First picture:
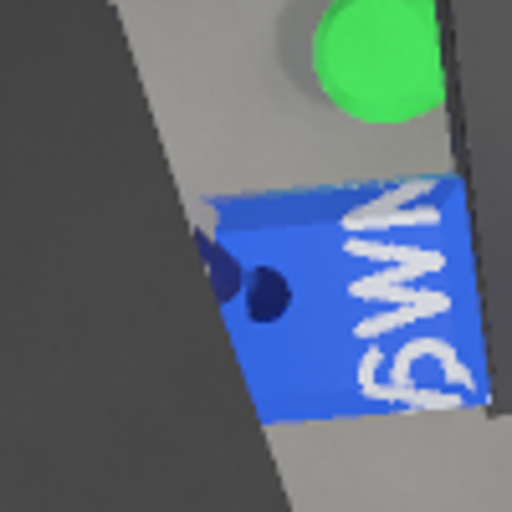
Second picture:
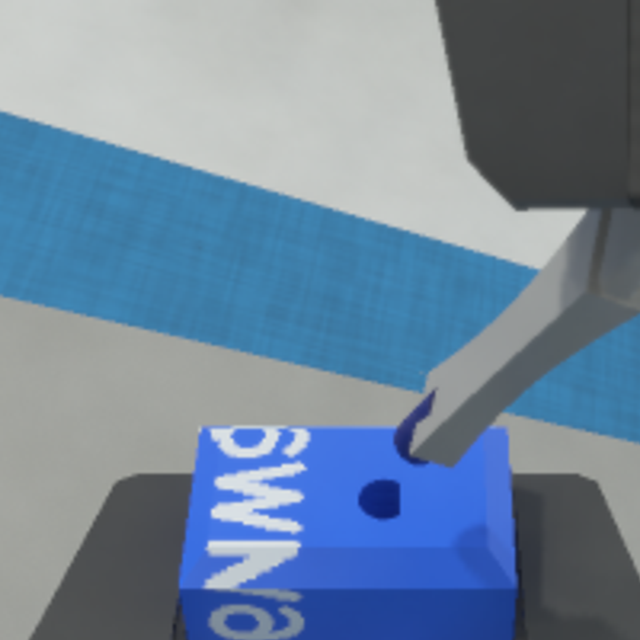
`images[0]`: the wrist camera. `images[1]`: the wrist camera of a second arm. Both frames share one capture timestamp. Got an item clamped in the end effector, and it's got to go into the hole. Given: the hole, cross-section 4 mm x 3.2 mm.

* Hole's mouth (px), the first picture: (262,294)
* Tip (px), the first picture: (220,280)
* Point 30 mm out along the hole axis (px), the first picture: (253,333)
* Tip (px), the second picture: (417,442)
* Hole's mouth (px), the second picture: (384,499)
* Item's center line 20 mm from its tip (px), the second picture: (514,350)
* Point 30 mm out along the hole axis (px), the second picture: (376,195)
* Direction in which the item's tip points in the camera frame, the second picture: [-0.29, 0.33, 0.90]
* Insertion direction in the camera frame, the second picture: [0.00, 0.71, 0.71]
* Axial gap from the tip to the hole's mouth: 8.8 mm
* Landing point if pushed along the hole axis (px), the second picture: (417,518)
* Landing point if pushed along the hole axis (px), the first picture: (224,271)
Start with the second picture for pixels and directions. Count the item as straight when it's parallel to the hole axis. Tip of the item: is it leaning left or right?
Left.
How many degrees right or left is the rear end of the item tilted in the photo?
17° right.
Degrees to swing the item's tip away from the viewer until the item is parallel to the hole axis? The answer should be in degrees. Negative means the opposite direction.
-25
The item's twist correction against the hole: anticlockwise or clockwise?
The twist correction is anticlockwise.
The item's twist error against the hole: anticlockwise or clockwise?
The twist error is clockwise.
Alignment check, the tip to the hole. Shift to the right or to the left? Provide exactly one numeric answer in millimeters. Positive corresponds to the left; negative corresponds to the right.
2.5
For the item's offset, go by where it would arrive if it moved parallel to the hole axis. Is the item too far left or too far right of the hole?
right
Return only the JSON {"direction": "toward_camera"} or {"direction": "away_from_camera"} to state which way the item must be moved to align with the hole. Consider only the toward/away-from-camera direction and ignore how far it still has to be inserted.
{"direction": "away_from_camera"}
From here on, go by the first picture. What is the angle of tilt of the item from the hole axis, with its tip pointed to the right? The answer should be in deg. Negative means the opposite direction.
19
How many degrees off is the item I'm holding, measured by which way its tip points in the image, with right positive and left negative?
19°
